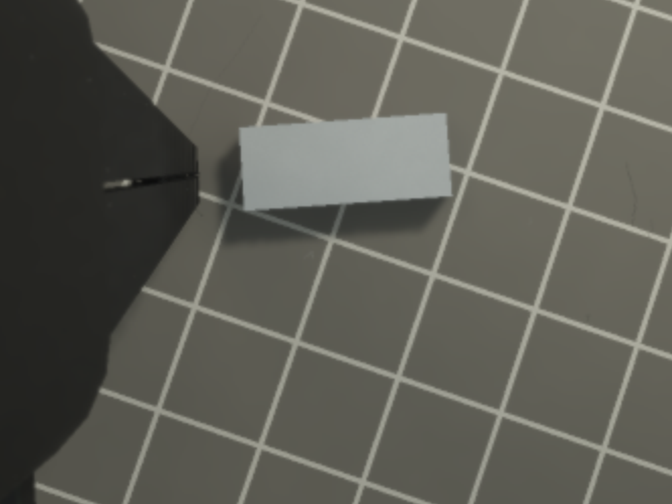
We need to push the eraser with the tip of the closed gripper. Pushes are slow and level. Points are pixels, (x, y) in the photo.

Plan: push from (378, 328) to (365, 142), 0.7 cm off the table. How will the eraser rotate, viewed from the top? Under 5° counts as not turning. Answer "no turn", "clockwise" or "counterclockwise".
counterclockwise

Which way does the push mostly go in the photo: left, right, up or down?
up
